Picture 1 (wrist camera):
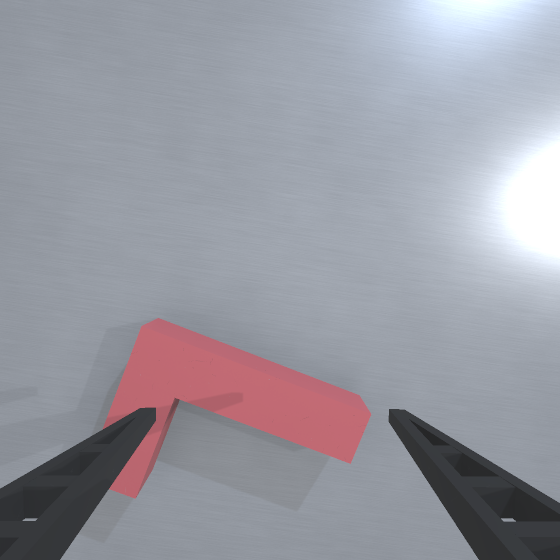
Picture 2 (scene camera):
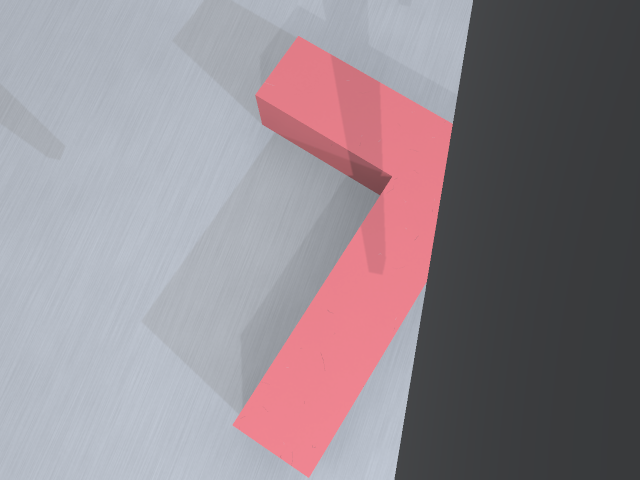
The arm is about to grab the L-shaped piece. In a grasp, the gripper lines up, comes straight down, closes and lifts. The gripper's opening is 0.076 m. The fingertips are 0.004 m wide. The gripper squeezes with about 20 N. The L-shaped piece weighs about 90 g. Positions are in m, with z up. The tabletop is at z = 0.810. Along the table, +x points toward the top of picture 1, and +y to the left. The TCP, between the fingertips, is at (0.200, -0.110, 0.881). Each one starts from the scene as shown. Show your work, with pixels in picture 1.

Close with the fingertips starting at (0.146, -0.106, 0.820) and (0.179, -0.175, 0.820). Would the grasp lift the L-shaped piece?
Open fingertips: (266, 462) and (398, 397)
Their height above the table: 0.010 m
Way in: clear.
The fingers overlap it by 0.013 m from their tips.
They meet a corner or a slope.
That's too steep for friction to hold.
Answer: No

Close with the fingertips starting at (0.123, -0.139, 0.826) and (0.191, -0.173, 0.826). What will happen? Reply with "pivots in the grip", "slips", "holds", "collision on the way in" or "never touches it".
Open fingertips: (329, 512) and (399, 379)
Their height above the table: 0.016 m
Way in: clear.
Between the pads: nothing. They close 0.003 m to the side of it.
Answer: never touches it

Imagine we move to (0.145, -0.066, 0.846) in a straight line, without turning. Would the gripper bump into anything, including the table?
Path of the gripper's tip: (273, 414) to (171, 501)
Height above the table: 0.071 m to 0.036 m
Nothing is in the way.
Answer: No.
